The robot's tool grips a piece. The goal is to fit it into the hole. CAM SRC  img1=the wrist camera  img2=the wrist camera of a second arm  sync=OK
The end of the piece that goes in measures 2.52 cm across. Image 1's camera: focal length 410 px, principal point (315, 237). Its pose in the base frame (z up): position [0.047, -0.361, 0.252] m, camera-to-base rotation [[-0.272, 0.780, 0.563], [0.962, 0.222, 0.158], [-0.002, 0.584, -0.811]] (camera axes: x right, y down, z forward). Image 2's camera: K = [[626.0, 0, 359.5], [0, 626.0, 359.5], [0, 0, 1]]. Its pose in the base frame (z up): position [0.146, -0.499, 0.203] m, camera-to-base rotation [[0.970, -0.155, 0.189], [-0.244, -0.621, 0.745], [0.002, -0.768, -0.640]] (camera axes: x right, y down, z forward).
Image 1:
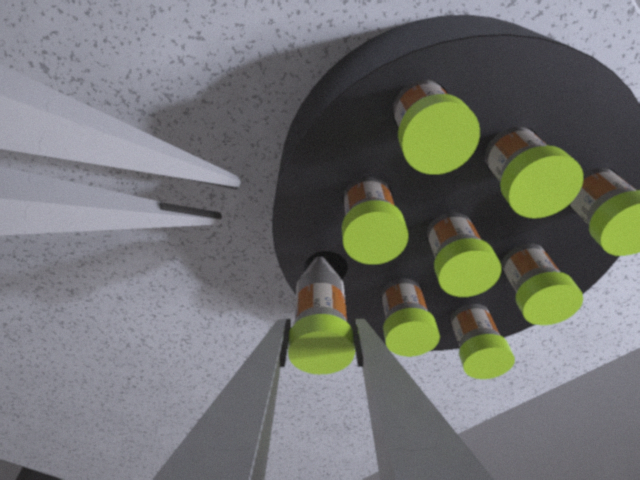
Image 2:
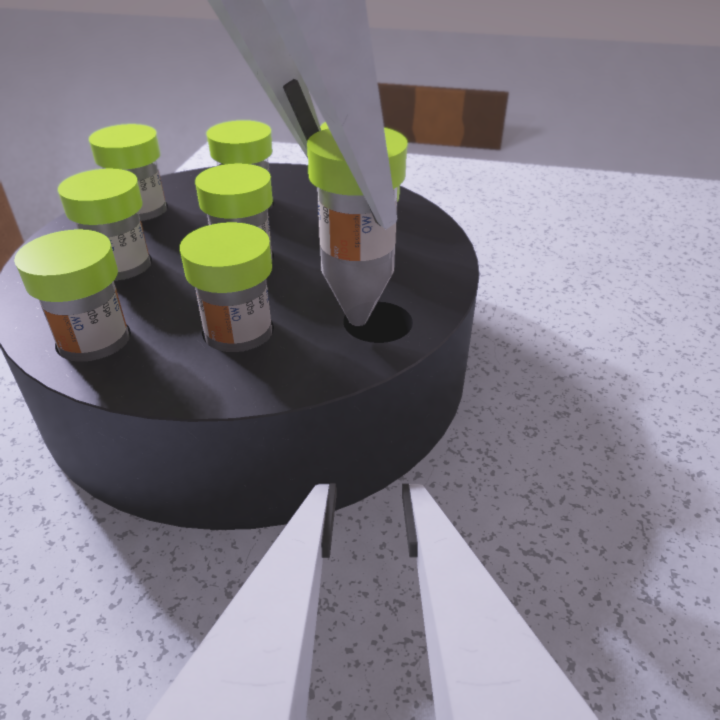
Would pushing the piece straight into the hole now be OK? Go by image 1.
Not yet. Move the piece 4 mm right and 11 mm away from the camera. Then slide it straight in.
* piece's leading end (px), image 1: (319, 261)
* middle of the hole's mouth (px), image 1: (325, 268)
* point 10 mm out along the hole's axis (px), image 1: (326, 279)
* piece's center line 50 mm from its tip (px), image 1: (320, 326)
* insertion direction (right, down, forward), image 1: [0.00, -0.58, 0.81]
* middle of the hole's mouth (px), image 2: (378, 321)
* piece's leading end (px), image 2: (357, 320)
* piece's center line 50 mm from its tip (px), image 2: (357, 193)
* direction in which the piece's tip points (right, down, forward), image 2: [0.00, 0.77, 0.64]
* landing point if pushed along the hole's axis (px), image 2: (357, 335)
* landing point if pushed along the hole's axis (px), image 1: (319, 253)

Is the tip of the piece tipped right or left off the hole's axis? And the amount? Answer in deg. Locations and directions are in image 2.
0°
